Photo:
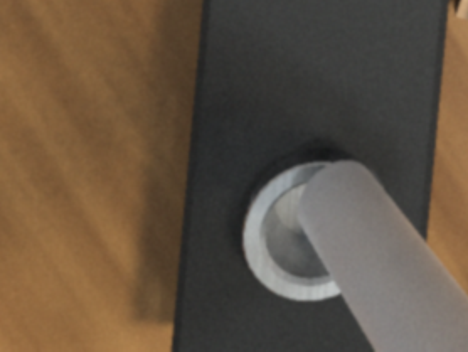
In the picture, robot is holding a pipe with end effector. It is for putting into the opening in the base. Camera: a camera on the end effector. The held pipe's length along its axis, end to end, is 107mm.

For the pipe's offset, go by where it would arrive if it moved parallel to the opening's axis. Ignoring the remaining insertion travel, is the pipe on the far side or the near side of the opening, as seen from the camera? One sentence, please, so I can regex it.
It is on the near side.
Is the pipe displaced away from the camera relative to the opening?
No
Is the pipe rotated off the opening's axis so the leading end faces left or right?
left
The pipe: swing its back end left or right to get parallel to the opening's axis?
left
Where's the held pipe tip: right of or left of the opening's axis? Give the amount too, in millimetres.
right, 3.5 mm
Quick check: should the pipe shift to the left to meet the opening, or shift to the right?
It should shift to the left.
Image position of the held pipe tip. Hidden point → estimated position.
(337, 200)
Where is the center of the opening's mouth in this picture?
(315, 232)
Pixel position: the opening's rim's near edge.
(320, 184)
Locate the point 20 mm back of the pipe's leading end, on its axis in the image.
(372, 251)
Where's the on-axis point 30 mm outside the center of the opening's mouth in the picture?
(302, 328)
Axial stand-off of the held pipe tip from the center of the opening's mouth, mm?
4.1 mm
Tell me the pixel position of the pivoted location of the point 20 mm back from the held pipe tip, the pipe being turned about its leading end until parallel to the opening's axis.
(331, 258)
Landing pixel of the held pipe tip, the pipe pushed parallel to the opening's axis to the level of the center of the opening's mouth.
(338, 189)
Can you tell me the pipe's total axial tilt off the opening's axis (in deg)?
20.5°
